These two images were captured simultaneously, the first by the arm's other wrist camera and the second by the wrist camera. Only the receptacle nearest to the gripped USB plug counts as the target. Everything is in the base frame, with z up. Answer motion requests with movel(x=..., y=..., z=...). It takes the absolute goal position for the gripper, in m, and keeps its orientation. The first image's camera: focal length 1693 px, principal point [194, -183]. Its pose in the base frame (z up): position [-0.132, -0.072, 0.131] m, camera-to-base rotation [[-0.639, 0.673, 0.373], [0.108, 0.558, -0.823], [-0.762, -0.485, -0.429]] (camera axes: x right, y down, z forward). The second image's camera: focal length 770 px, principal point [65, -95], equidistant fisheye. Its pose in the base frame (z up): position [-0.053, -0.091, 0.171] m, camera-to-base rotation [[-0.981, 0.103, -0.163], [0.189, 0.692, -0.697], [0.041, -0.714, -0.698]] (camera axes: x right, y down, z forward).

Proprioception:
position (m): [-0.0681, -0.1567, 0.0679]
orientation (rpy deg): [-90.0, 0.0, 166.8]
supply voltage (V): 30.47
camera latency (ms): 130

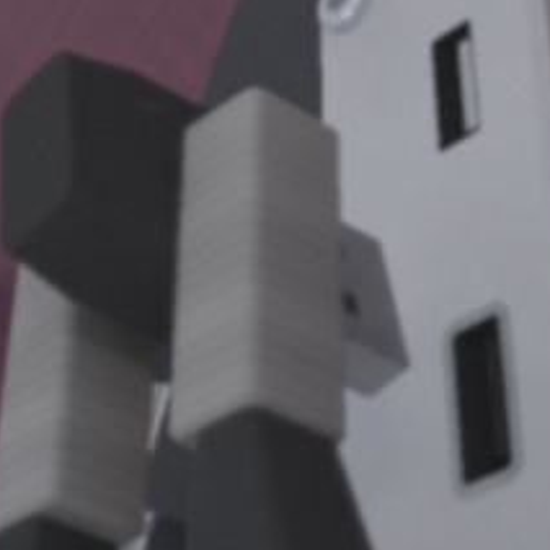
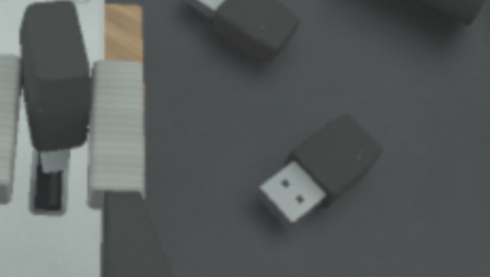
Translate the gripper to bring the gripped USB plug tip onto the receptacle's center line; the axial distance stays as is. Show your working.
Now at [-0.0681, -0.1567, 0.0679]
Move by [0.0004, 0.0024, 0.0000]
x: -0.0681 + 0.0004 = -0.0677
y: -0.1567 + 0.0024 = -0.1543
z: 0.0679 + 0.0000 = 0.0679
So: movel(x=-0.0677, y=-0.1543, z=0.0679)
